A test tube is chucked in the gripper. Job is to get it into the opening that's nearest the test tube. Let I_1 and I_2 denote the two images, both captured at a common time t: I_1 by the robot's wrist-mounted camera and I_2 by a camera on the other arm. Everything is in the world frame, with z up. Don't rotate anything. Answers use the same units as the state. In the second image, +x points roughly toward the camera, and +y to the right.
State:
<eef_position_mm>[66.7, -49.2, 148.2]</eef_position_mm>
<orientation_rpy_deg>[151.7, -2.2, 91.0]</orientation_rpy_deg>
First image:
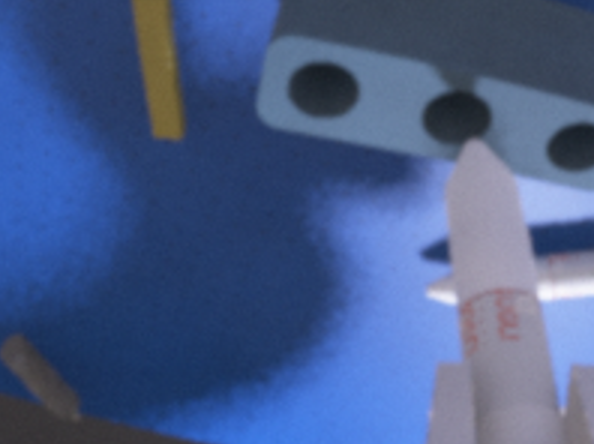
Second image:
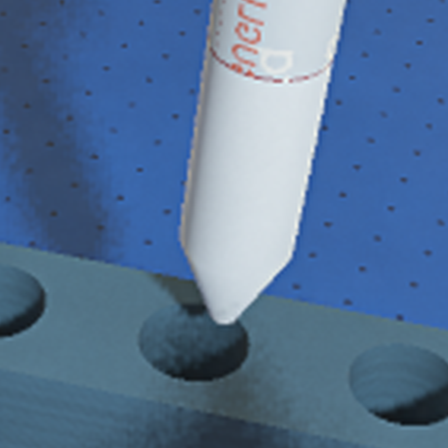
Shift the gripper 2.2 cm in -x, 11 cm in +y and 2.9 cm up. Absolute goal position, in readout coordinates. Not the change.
[44.7, 60.8, 177.2]
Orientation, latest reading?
[151.7, -2.2, 91.0]
